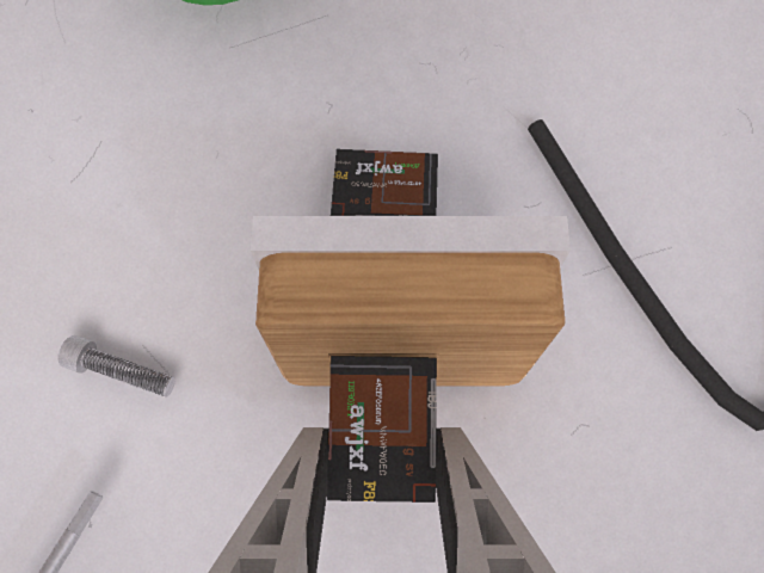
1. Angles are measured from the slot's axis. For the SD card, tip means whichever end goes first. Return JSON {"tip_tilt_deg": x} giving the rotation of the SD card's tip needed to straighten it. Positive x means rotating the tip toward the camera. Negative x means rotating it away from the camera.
{"tip_tilt_deg": -15}

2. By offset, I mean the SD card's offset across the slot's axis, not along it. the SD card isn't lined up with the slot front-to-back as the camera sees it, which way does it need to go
back, away from the camera

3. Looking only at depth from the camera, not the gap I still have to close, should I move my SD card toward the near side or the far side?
Toward the far side.
